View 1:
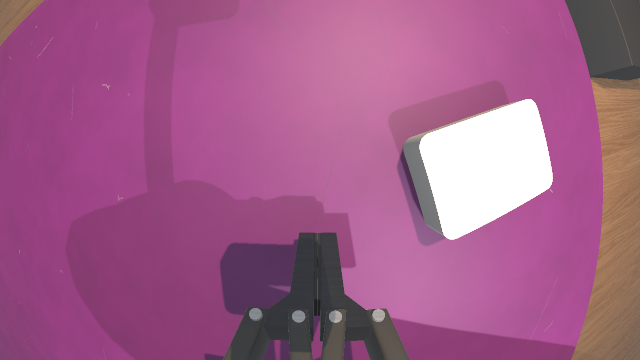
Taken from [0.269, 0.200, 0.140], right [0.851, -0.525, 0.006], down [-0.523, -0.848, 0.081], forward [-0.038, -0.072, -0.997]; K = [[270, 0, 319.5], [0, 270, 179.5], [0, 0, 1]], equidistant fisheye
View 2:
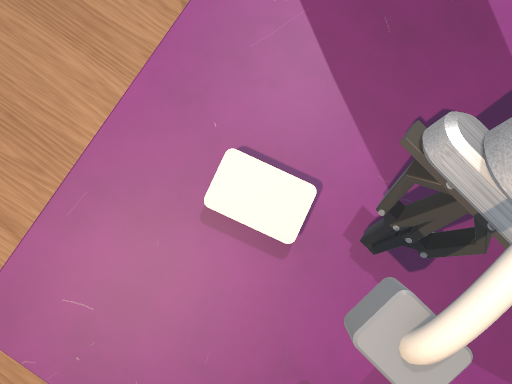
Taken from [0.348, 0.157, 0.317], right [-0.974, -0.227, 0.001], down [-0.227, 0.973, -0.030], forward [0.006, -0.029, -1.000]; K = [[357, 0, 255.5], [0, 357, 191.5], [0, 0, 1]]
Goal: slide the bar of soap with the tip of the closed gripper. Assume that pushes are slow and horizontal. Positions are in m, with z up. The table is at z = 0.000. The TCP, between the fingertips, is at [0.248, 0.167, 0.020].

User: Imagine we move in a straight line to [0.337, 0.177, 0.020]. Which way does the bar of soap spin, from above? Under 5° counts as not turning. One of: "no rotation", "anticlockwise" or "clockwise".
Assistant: clockwise

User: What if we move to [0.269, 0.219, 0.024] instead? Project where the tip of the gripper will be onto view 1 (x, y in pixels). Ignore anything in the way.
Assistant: [296, 121]

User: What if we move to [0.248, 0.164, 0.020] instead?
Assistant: [320, 248]
